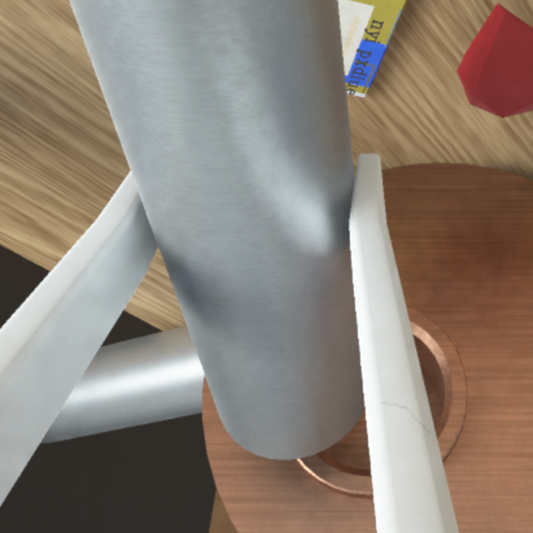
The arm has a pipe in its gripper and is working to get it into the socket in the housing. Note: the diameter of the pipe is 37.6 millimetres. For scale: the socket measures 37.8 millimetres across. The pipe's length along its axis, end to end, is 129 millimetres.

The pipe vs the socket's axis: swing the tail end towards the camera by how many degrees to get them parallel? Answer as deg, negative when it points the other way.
8
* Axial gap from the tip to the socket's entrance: 16 mm
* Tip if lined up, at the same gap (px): [369, 366]
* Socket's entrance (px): [373, 389]
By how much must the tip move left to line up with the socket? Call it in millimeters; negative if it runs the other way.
-18
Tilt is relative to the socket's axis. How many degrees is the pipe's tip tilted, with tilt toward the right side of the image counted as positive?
-2°
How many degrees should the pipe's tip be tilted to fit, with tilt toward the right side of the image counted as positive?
2°
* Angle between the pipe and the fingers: 81 degrees
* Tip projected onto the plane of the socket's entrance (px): [303, 403]
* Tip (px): [295, 380]
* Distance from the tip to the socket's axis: 18 mm
